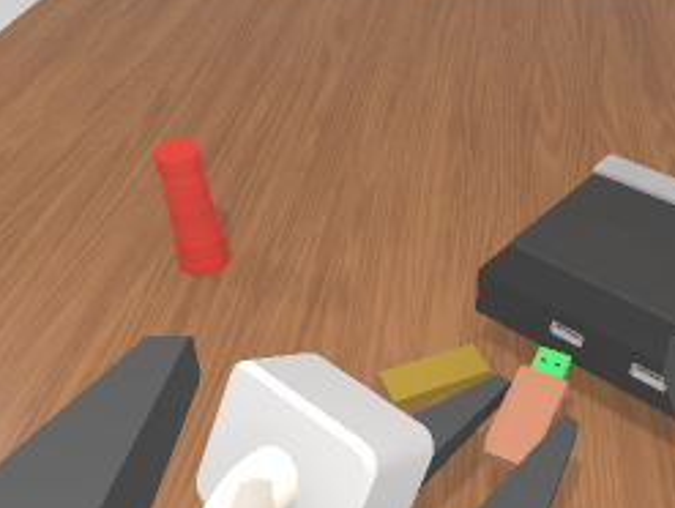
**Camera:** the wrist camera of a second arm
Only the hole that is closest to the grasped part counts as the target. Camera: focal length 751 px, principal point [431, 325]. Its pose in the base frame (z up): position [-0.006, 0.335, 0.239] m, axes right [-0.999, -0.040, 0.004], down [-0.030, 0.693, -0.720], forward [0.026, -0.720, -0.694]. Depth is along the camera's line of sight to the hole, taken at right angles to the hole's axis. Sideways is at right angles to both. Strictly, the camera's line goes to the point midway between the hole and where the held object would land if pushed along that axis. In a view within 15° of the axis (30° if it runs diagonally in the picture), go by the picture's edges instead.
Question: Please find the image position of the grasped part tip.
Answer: [555, 354]
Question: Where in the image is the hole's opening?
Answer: [566, 334]
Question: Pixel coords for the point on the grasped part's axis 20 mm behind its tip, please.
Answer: [536, 396]
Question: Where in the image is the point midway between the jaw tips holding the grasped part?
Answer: [537, 403]
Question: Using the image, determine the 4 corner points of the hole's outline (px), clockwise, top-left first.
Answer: [553, 322], [581, 337], [579, 345], [552, 331]
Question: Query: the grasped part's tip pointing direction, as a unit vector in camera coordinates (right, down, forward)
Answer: [0.43, -0.72, 0.54]
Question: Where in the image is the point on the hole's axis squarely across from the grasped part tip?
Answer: [551, 349]
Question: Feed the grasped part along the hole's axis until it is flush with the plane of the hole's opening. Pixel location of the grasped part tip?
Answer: [570, 339]
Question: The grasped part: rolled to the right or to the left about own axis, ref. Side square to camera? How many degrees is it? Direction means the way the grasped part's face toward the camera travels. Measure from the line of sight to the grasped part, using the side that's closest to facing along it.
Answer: Hard to tell from this view: probably between 22° left and 9° right. A closer look or another angle would help.
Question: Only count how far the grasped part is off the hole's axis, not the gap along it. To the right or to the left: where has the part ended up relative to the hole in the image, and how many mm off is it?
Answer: To the right, 2.3 mm
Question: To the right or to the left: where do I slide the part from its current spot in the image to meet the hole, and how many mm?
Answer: To the left, 2.3 mm
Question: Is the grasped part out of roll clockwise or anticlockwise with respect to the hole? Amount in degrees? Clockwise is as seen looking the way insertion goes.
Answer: Unclear from this view: somewhere between 13° clockwise and 18° anticlockwise. I'd look again from closer, or from another side.
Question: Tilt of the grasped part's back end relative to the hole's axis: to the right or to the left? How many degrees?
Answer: 16° right
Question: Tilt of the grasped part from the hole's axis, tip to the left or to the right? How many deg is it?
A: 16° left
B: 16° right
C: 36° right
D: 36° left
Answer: A
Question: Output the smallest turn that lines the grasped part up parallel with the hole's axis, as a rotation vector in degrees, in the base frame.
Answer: [7, -5, -13]
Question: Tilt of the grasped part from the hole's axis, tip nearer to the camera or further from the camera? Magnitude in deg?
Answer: 3° nearer
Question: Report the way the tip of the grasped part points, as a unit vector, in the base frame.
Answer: [-0.40, -0.90, 0.15]
